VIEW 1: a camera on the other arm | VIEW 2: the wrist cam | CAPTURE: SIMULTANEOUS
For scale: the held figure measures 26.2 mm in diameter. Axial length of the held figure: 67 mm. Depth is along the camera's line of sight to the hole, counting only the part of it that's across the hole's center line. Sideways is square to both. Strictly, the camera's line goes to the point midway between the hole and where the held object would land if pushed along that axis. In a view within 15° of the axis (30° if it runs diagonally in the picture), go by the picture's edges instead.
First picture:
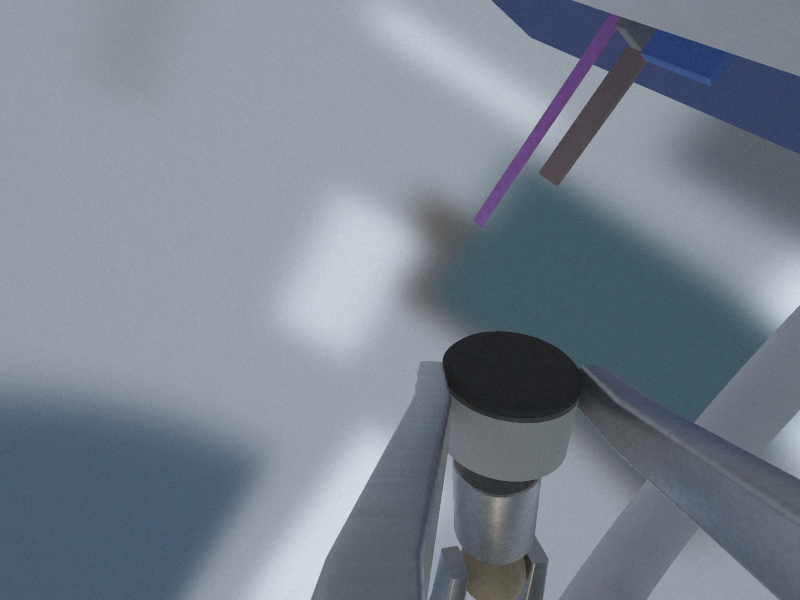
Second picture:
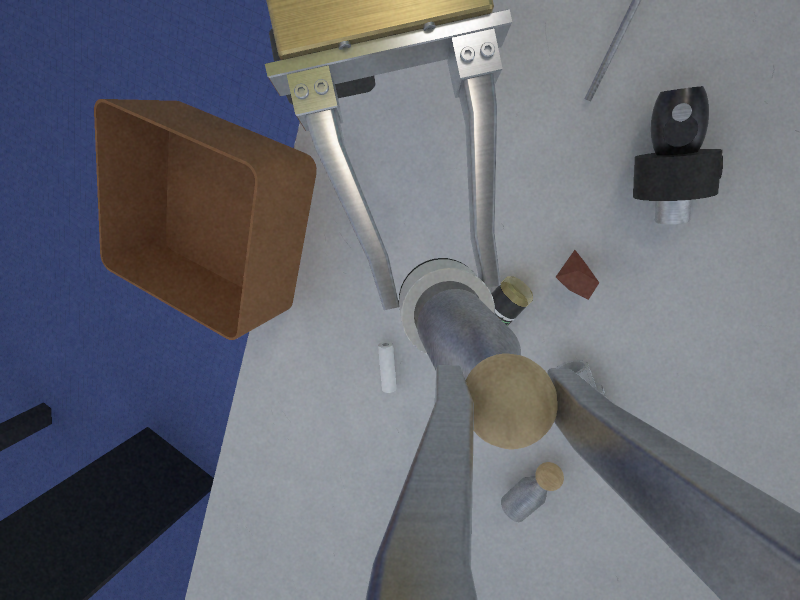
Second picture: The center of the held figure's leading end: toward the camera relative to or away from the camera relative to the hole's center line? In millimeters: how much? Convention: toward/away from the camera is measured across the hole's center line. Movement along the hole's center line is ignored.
0 mm

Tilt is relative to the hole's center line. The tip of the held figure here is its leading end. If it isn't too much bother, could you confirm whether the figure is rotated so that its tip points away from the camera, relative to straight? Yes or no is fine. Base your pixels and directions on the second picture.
No

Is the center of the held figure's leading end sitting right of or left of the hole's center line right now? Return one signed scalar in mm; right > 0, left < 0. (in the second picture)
0

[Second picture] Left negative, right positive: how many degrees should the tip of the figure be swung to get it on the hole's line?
4.0°

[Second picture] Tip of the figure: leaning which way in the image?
Left

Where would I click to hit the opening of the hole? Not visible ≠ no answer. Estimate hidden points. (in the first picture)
(500, 432)

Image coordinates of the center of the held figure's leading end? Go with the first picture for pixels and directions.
(496, 458)

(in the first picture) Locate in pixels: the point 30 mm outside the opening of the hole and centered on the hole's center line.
(489, 506)

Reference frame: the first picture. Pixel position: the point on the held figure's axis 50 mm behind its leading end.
(492, 557)

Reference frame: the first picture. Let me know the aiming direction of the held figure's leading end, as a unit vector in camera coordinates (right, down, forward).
[-0.07, -0.86, -0.50]

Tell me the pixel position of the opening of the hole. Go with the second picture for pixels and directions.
(448, 314)

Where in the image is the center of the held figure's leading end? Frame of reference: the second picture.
(452, 323)

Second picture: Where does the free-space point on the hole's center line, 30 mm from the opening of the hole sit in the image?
(462, 342)

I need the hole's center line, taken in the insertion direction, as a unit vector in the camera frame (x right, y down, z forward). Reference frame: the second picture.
[-0.05, -0.26, 0.96]

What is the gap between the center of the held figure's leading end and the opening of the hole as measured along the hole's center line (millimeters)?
10 mm

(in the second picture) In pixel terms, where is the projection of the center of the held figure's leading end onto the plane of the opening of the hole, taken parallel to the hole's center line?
(448, 315)

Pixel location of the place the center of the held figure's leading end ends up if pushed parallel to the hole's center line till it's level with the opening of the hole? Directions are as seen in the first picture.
(500, 432)

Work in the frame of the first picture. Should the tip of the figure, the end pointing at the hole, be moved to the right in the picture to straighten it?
Yes

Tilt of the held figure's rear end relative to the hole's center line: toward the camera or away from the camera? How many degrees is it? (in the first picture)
away, 5.3 deg
